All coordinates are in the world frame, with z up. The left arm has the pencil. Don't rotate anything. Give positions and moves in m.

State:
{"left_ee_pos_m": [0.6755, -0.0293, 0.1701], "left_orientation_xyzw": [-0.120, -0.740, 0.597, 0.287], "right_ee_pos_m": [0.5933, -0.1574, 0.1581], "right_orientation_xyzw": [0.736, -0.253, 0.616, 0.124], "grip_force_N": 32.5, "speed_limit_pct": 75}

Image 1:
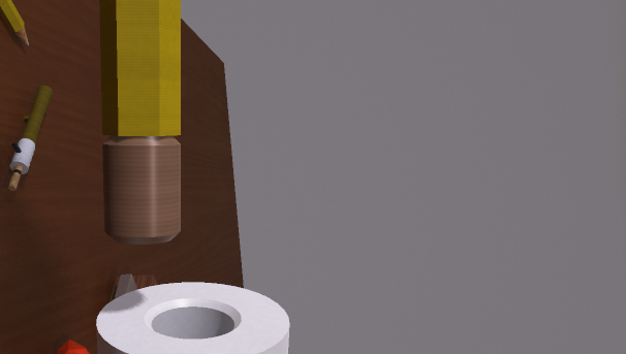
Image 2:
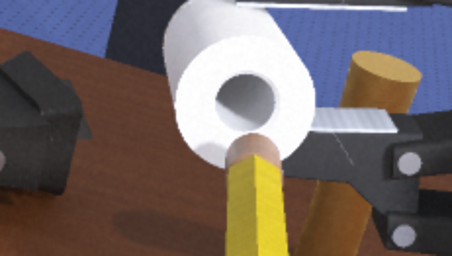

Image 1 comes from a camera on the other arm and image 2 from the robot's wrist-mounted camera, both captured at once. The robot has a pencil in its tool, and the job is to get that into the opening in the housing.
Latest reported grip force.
32.5 N
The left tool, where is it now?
[0.6755, -0.0293, 0.1701]
